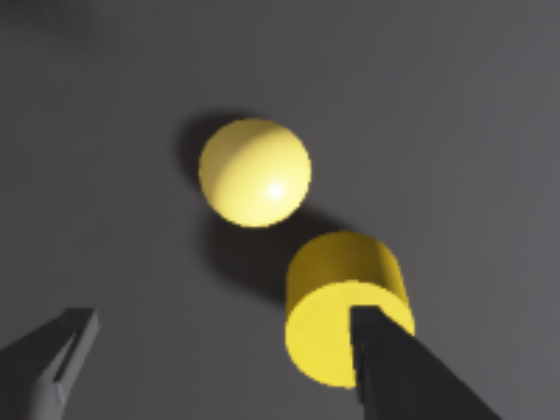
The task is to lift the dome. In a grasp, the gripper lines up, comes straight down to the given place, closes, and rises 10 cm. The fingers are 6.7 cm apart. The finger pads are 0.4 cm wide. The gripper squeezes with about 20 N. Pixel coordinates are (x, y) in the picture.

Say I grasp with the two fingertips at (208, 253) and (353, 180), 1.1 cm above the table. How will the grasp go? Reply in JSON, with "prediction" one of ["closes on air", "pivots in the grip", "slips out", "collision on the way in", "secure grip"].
{"prediction": "slips out"}
